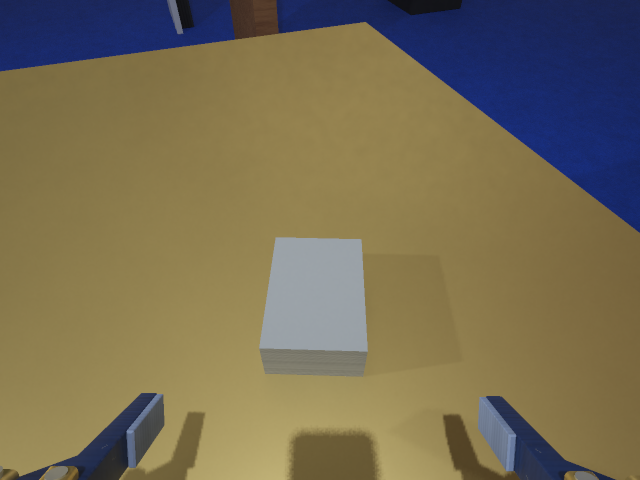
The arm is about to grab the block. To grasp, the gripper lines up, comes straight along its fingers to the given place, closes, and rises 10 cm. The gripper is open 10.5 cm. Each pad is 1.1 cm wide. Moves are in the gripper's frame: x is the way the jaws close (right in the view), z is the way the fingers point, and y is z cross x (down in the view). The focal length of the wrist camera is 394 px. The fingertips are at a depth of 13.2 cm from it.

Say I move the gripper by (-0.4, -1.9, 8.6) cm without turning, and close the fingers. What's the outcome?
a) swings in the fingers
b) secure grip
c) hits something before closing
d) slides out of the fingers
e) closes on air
b

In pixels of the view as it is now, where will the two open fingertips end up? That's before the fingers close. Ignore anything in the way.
(218, 290) and (410, 292)

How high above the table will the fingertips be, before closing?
1.0 cm
